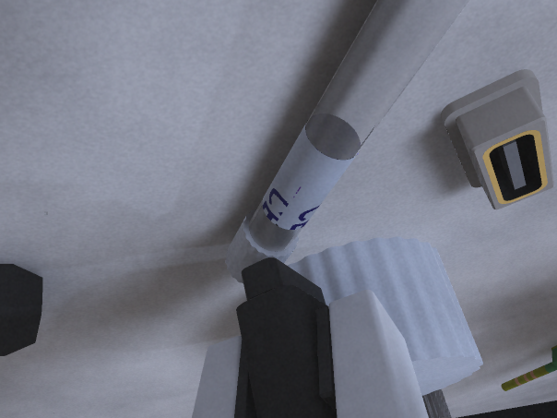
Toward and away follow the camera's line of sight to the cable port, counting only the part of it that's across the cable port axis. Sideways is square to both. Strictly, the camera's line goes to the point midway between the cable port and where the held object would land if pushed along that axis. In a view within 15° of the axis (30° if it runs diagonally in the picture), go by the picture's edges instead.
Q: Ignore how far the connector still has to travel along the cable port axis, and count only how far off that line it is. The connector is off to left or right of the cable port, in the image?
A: Left

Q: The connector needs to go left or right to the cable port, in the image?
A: Right

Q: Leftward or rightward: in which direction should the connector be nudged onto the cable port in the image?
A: Rightward

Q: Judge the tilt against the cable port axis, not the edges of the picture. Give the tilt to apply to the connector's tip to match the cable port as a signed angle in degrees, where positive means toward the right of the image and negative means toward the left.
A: +2°
